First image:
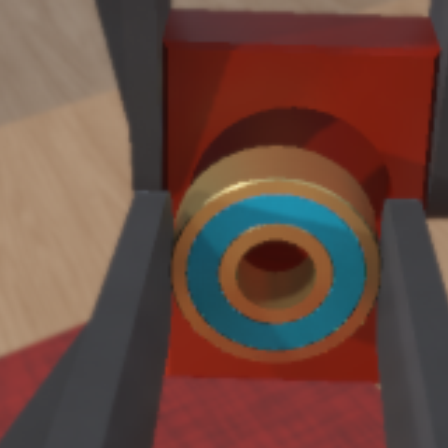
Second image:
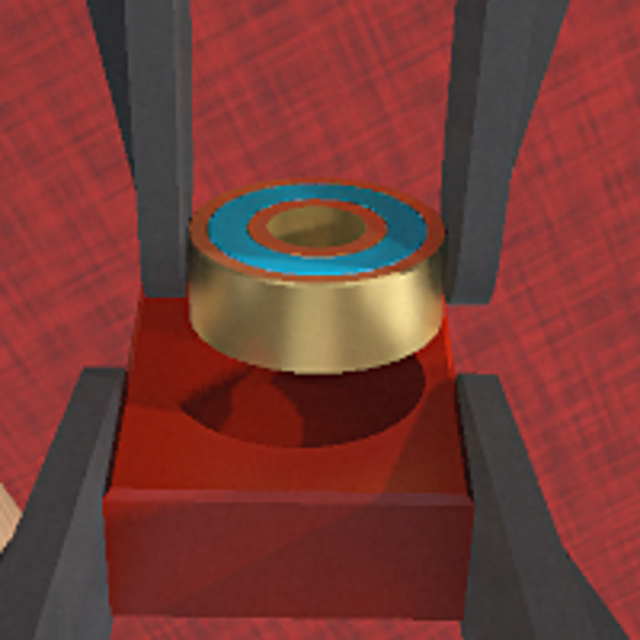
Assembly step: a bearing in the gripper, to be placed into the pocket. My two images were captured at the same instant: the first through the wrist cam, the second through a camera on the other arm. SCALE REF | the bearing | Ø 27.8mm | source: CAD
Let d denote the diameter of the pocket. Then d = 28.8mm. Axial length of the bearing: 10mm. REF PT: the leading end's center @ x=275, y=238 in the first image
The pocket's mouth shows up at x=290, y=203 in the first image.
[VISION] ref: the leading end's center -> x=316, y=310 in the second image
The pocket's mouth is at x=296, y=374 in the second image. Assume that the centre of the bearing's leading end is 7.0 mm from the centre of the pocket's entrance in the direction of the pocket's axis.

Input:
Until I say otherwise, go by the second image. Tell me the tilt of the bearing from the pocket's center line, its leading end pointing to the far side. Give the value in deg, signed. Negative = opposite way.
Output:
-2
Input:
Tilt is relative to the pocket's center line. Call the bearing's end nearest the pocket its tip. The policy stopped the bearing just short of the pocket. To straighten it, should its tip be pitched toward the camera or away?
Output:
Its tip should be pitched away from the camera.
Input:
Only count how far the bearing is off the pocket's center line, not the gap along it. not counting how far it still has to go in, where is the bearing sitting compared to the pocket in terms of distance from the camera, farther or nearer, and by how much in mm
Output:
farther, 2.2 mm
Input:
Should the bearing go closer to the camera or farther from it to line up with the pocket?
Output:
Closer
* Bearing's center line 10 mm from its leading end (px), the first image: x=275, y=275
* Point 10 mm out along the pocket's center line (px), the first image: x=291, y=234
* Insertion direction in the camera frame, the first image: [0.01, -0.47, 0.88]
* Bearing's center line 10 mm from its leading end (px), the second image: x=317, y=226
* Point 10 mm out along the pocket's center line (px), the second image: x=297, y=296
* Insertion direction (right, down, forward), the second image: [-0.03, 0.82, 0.58]
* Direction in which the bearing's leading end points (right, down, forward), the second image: [-0.02, 0.84, 0.55]
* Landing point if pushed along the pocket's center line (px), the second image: x=314, y=364
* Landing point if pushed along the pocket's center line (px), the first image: x=275, y=217
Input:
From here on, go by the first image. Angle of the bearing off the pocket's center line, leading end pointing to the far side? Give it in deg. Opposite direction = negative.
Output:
-2
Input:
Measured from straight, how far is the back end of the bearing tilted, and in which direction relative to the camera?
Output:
2°, away from the camera
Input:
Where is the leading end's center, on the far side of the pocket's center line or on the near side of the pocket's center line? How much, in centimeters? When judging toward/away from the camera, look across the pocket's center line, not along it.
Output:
0.21 cm to the far side
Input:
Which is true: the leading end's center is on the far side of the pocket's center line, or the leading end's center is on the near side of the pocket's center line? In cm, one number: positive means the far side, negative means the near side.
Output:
0.21
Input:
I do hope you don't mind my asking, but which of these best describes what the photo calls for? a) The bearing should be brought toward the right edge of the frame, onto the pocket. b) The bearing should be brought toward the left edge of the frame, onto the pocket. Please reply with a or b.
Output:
a
